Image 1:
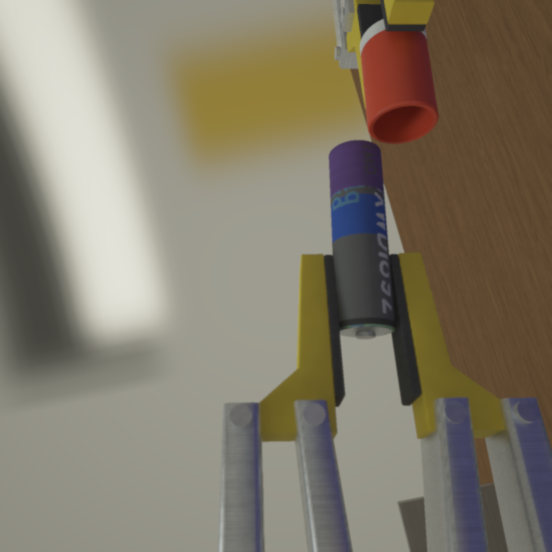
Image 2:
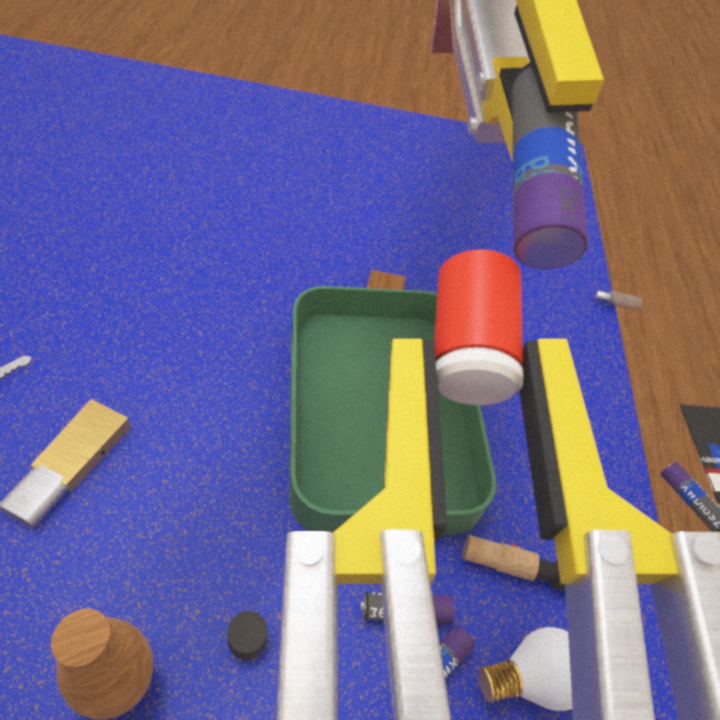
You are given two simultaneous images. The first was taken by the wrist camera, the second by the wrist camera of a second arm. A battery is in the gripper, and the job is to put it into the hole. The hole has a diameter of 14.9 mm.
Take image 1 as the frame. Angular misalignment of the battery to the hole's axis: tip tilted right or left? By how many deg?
Right, 1 degree
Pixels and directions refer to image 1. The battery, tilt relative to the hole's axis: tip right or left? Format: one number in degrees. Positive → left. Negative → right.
-1
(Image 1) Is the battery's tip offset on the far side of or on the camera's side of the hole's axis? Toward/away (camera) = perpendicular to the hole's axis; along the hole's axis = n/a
Far side
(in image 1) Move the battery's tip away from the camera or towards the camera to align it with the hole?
Towards
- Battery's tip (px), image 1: (354, 153)
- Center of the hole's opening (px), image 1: (402, 125)
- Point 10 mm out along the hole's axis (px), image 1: (407, 159)
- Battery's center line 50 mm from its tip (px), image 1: (365, 332)
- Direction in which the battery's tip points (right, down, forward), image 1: [0.00, -0.95, 0.32]
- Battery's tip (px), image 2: (550, 249)
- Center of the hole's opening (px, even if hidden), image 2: (479, 275)
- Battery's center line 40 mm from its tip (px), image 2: (544, 112)
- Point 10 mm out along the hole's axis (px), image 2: (480, 239)
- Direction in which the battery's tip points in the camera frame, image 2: [-0.11, 0.88, -0.47]
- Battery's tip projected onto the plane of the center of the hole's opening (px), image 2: (550, 250)
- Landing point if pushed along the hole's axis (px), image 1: (354, 152)
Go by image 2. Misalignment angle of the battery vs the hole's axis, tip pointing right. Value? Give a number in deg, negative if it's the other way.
0
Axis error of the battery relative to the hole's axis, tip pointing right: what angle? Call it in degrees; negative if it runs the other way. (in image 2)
0
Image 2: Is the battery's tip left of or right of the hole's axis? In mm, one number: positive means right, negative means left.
14.3
